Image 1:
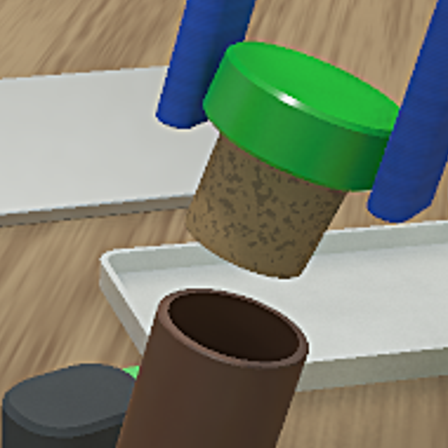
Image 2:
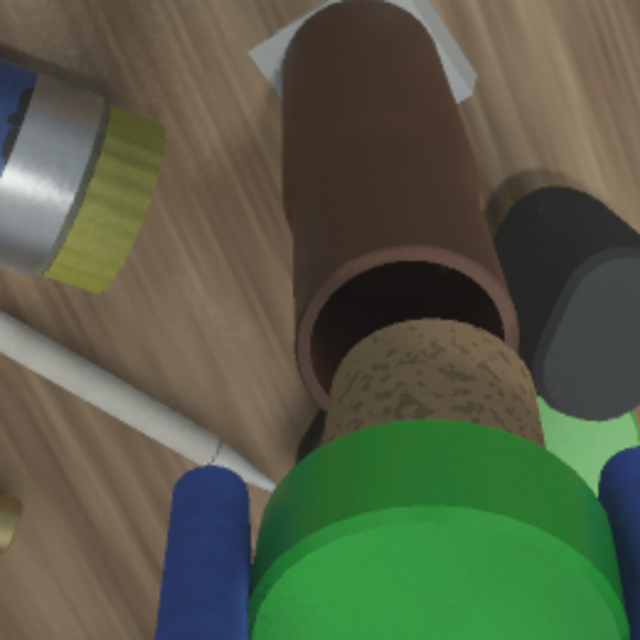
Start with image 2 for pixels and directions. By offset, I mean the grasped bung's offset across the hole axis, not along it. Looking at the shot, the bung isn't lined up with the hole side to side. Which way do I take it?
Left
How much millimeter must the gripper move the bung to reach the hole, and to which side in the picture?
2.0 mm to the left
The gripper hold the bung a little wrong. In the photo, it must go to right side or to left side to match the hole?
Left side
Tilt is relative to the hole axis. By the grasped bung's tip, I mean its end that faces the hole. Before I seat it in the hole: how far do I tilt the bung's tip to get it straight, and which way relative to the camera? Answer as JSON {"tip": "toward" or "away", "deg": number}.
{"tip": "away", "deg": 4}
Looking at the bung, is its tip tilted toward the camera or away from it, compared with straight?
toward
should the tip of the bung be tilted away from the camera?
yes
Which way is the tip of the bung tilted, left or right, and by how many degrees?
Right, 7 degrees
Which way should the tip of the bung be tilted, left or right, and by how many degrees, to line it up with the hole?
Left, 7 degrees
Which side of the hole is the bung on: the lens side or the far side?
the lens side
